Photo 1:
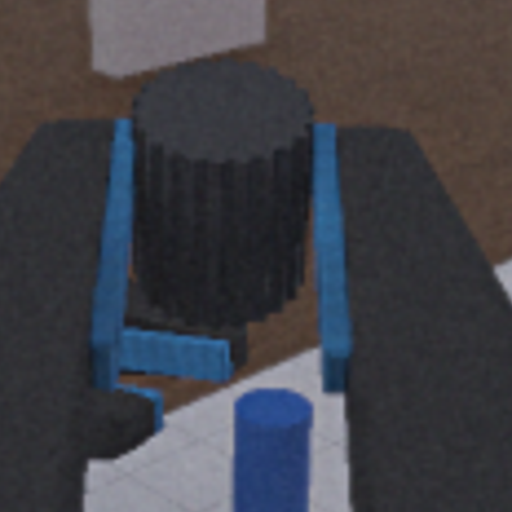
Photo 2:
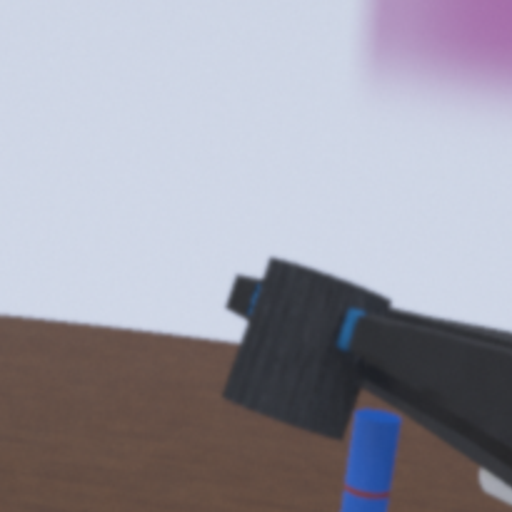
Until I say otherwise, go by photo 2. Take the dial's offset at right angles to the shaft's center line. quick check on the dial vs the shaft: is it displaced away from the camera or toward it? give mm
toward the camera, 19.6 mm
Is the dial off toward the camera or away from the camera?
toward the camera
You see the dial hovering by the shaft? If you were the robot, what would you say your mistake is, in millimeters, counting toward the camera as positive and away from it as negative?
+19.6 mm
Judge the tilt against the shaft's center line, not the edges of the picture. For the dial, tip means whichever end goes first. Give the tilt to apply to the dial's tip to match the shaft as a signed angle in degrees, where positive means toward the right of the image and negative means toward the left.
+12°
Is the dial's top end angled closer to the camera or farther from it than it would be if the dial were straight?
It's angled farther from the camera.
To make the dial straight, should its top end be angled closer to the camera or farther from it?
It should be angled closer to the camera.
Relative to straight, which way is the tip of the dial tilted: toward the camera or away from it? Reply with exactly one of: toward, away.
toward
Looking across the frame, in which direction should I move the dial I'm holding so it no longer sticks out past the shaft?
To the right.
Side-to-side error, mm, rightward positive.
-13.8 mm
